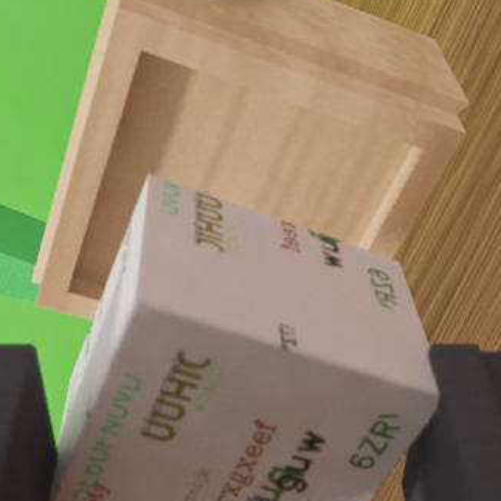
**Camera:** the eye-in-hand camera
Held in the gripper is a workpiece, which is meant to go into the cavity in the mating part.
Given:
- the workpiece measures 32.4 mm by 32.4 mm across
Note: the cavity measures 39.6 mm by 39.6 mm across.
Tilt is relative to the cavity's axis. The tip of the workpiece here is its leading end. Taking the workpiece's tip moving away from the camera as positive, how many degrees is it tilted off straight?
3°

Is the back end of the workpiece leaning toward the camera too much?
Yes

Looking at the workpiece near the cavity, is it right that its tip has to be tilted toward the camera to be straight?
Yes

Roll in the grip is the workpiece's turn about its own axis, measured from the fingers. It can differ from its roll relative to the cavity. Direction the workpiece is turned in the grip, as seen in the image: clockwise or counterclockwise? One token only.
clockwise

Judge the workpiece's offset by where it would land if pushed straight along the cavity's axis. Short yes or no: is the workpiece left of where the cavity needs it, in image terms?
Yes

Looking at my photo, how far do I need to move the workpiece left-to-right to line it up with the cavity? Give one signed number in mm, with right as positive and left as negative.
+1 mm

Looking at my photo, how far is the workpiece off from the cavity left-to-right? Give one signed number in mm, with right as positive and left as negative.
-1 mm

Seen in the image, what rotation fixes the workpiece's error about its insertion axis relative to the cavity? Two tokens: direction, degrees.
anticlockwise 2

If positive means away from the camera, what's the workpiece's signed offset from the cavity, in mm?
+3 mm

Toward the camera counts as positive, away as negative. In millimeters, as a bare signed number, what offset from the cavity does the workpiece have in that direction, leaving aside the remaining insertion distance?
-3
